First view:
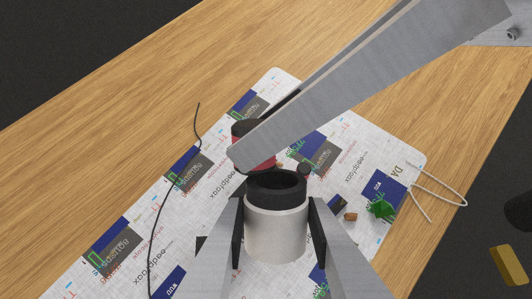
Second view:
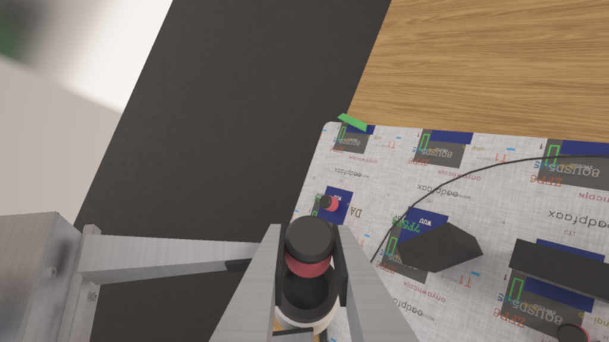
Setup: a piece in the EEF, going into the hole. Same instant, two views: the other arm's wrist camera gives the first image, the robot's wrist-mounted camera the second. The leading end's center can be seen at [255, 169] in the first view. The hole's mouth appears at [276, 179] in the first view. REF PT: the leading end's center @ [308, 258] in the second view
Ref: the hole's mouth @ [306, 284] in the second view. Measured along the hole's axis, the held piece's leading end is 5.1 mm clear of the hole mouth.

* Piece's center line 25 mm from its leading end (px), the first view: [252, 123]
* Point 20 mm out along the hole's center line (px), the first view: [276, 144]
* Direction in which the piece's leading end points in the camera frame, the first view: [0.03, 0.95, 0.32]
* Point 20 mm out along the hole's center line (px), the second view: [307, 271]
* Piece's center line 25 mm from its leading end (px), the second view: [310, 236]
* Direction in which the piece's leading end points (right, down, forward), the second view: [-0.03, 0.58, 0.81]
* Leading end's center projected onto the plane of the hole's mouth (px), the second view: [307, 261]
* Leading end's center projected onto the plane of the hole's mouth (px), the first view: [255, 178]
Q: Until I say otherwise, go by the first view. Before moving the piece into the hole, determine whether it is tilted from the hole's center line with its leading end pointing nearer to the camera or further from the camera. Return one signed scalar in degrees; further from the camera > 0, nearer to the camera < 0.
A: -0.5
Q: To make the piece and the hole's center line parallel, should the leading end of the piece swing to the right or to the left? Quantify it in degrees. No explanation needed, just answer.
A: Left, 2.1 deg
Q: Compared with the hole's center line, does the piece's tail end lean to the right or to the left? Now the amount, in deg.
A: Left, 2.1 deg
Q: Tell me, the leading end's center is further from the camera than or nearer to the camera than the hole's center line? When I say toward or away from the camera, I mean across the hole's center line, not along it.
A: Further
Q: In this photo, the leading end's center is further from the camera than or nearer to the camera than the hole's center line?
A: Further
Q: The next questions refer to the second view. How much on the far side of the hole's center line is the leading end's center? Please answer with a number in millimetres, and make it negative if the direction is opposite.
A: 11.6
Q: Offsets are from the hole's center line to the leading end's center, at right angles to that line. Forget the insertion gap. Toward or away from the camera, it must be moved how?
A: Toward the camera
